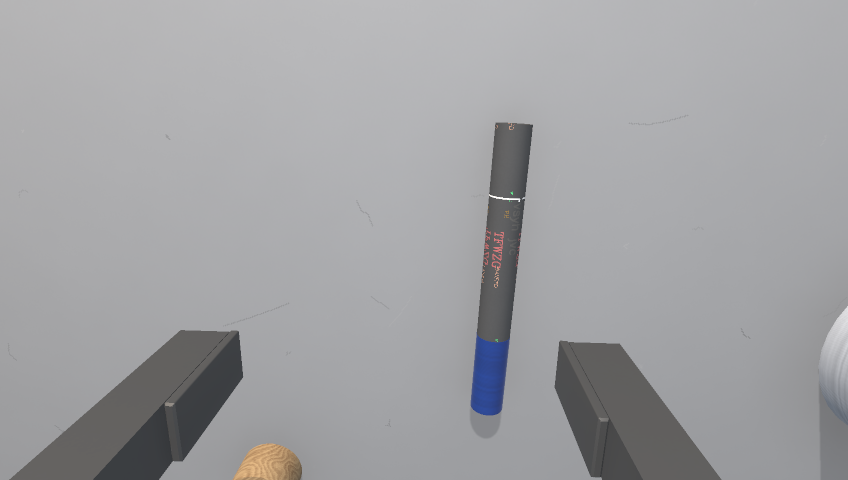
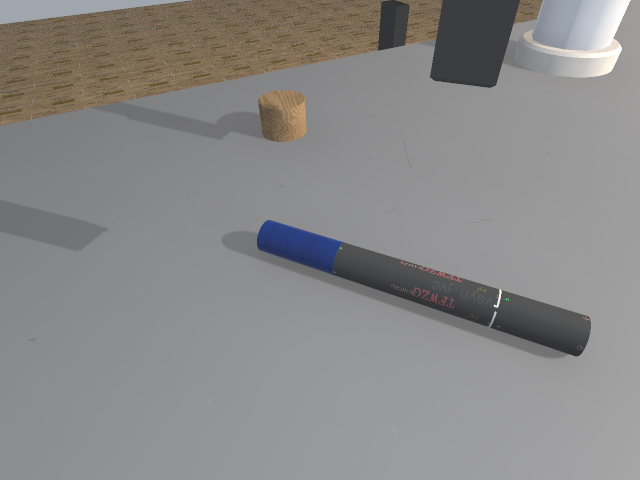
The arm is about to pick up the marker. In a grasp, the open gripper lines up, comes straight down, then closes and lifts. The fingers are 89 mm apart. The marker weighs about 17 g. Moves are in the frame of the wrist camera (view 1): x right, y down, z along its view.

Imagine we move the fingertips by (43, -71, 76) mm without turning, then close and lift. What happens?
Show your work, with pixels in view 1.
Open fingertips: (402, 153) and (605, 157)
Their height above the table: 7 mm
Way in: clear.
The fingers overlap it by 9 mm from their tips.
Width at the pads: 15 mm
Once gripped, the pads press on it head-on.
Weight: about 17 g
Center of mass: (498, 277), 56 mm horizontally from the middle of where it's gripped
The pads can hold that.
Answer: It's held firmly, and lifts cleanly.
